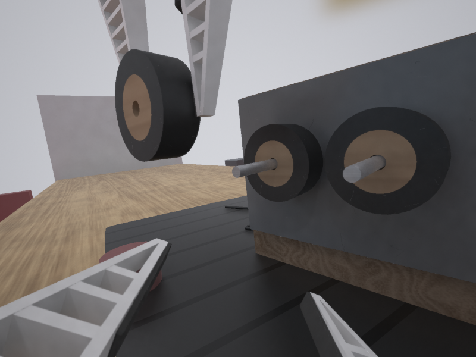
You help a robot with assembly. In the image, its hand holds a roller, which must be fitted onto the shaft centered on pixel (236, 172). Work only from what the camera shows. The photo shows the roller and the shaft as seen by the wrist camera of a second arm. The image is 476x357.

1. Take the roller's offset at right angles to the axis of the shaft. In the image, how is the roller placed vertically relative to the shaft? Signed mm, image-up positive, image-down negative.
+33.3 mm
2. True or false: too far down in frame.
False
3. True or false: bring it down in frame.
True
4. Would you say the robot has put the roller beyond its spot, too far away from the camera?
Yes
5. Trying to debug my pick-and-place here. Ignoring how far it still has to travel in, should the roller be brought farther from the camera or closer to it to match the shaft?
Closer
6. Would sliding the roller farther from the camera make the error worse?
Yes
